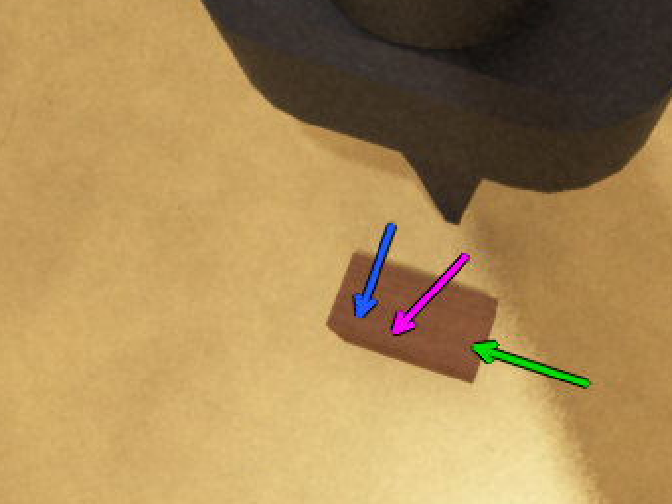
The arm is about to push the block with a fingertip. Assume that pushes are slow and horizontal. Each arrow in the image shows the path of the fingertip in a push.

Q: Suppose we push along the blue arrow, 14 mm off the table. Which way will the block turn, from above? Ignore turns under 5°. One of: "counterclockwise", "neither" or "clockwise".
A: counterclockwise
